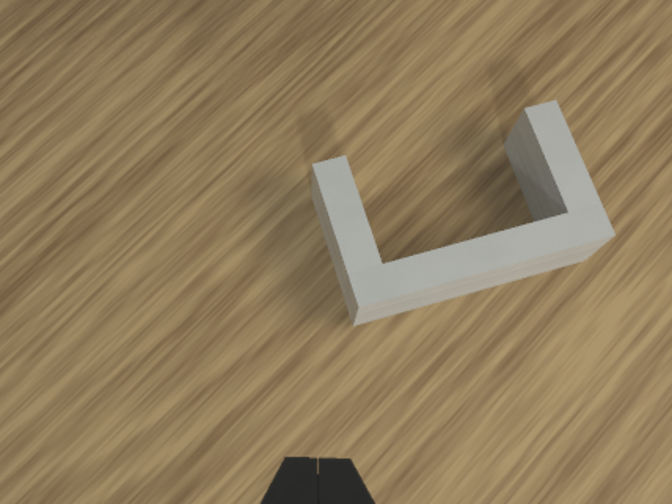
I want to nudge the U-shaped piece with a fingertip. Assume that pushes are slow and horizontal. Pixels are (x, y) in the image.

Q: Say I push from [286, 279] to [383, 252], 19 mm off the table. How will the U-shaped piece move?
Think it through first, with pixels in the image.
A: In the image, it goes mostly right.
The center of mass is at [460, 234]. Projected to the push's height, it's at [463, 230].
The push's line passes through the center of mass.
Pushing right, through the center of mass, slides it with almost no turn.
Answer: It slides along with almost no turn.
